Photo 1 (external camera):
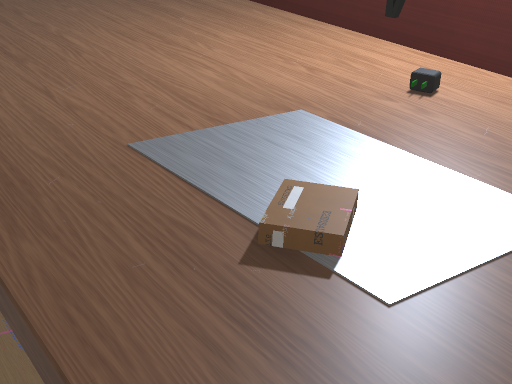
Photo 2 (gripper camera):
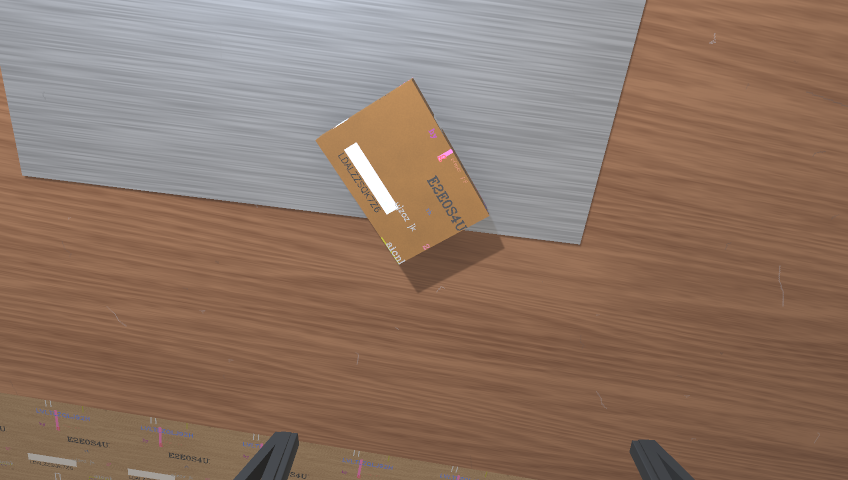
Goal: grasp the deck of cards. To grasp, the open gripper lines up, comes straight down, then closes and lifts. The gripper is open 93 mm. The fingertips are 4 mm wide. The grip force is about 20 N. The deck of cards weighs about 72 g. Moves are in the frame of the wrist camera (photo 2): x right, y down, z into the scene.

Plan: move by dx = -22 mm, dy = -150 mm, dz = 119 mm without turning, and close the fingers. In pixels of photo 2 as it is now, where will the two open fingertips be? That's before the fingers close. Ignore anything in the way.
(316, 61) and (492, 63)

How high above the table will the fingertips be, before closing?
6 mm

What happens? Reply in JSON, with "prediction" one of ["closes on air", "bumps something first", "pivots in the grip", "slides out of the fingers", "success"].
{"prediction": "closes on air"}
